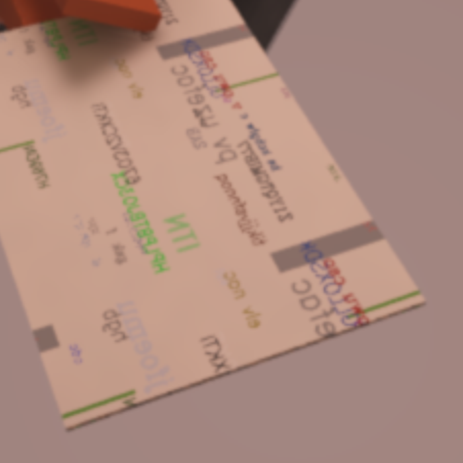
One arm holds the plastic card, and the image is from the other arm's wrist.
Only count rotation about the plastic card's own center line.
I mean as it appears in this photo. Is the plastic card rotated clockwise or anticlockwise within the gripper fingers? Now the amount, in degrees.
anticlockwise, 30°

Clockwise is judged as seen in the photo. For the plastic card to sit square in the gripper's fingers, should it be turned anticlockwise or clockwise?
clockwise

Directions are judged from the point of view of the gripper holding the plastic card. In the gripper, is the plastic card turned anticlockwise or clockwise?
clockwise

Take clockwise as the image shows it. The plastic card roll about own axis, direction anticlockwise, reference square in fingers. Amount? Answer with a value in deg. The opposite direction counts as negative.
+30

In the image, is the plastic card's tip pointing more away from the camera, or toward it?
toward
